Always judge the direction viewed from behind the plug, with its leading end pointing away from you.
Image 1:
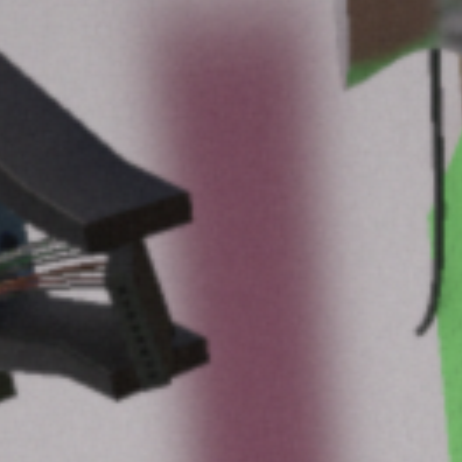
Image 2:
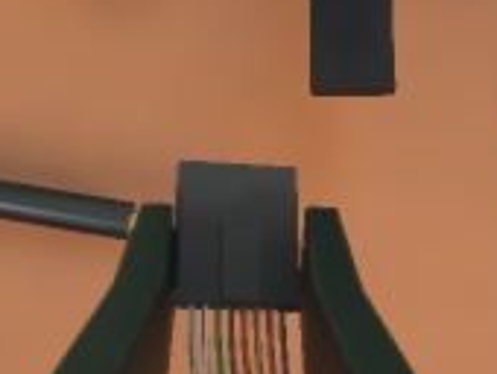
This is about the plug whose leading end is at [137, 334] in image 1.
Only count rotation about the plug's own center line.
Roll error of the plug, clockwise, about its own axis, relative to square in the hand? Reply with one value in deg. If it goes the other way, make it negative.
10
